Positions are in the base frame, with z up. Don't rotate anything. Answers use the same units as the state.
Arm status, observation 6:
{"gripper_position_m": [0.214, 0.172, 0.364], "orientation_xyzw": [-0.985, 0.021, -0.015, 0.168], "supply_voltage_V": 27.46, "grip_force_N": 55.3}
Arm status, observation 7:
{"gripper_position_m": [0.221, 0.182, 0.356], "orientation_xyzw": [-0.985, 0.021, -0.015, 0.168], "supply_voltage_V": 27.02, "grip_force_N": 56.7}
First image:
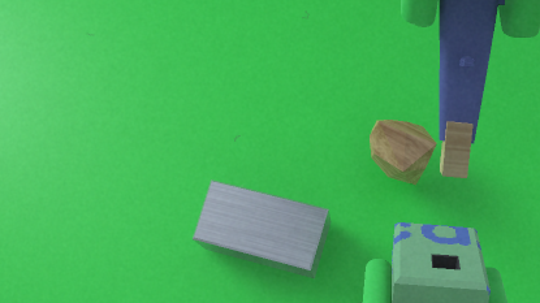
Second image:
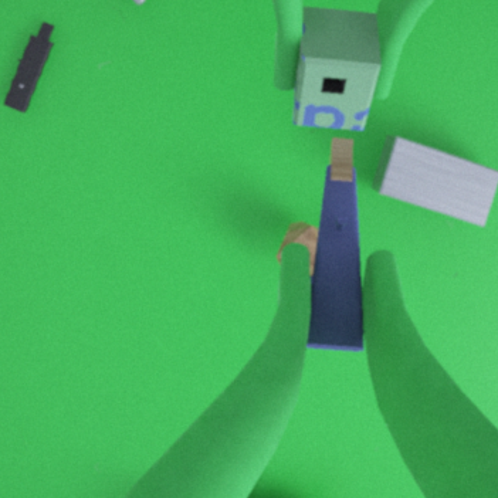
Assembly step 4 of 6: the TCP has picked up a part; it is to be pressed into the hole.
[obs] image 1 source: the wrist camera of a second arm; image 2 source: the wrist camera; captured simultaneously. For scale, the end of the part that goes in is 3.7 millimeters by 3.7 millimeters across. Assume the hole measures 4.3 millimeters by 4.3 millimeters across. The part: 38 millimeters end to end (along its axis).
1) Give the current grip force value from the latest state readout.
56.7 N

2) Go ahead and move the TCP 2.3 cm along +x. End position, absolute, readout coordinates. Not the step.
[0.244, 0.182, 0.356]
